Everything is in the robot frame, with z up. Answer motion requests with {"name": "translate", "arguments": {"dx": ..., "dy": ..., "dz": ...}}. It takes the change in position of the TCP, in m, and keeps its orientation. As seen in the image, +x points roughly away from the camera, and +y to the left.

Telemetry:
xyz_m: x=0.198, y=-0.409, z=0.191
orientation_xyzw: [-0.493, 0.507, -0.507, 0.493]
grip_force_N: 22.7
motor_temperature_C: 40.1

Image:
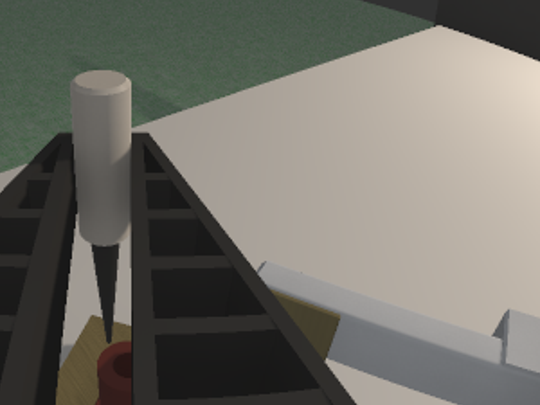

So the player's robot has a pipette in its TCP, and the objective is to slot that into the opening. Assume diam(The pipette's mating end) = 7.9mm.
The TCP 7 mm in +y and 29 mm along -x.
{"name": "translate", "arguments": {"dx": -0.029, "dy": 0.007, "dz": 0.000}}
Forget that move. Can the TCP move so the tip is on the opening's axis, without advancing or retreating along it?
{"name": "translate", "arguments": {"dx": -0.008, "dy": -0.006, "dz": 0.000}}
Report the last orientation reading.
[-0.493, 0.507, -0.507, 0.493]
